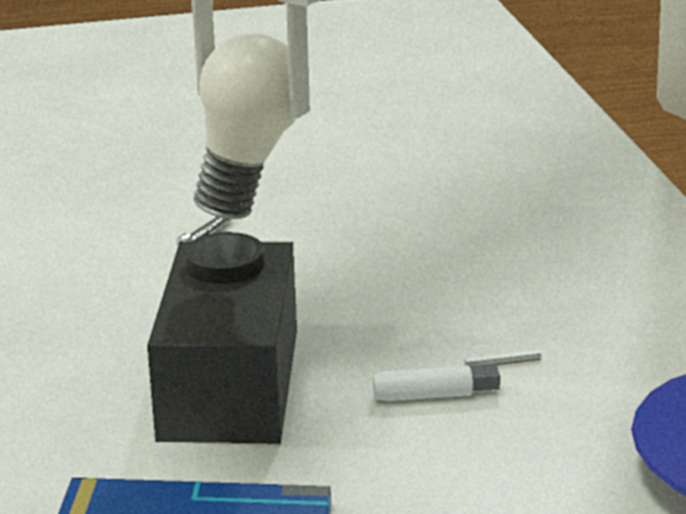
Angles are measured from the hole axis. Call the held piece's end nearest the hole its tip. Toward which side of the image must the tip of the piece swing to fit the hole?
Right

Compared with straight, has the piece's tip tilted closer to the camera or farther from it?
Closer to the camera.

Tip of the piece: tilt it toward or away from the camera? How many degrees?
Away, 2°

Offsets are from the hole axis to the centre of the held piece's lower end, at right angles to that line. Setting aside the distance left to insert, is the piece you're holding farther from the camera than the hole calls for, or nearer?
Nearer

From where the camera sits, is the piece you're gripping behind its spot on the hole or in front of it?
In front
